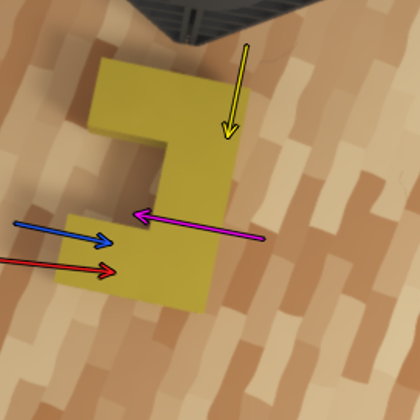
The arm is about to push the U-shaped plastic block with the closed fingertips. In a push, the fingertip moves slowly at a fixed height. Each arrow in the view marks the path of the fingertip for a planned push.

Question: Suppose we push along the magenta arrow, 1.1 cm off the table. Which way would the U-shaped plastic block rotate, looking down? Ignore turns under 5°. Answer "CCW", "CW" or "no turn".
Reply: CW
